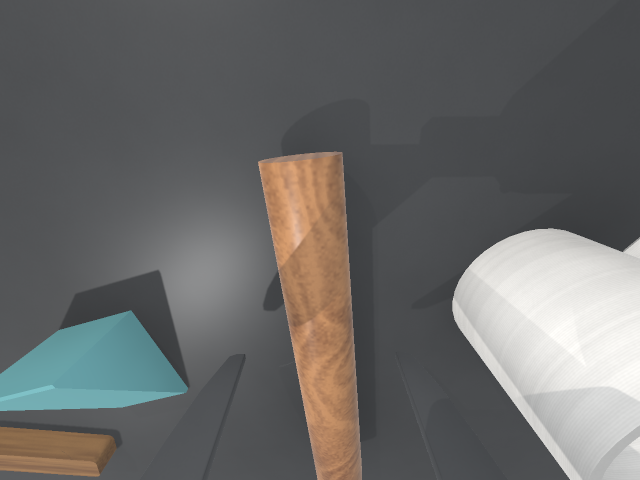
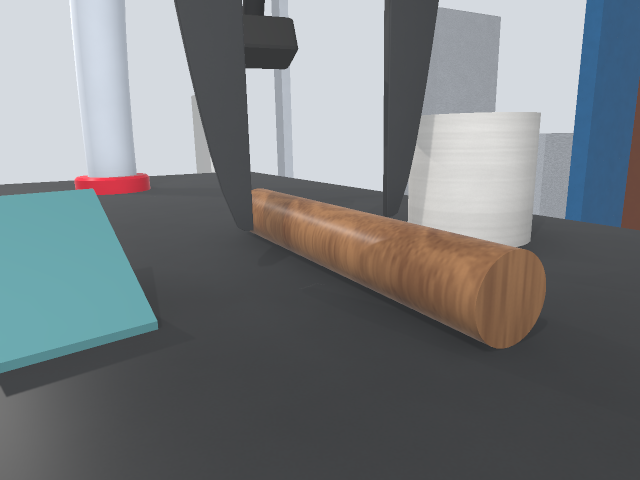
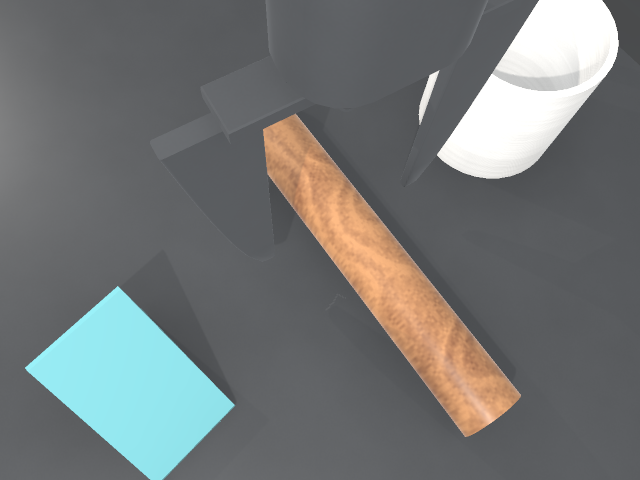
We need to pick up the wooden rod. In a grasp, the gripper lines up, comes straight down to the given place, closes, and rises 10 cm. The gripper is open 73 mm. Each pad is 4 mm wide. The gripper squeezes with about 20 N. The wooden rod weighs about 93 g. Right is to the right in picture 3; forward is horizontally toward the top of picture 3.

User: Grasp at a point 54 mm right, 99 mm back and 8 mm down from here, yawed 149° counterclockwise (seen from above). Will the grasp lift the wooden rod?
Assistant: No
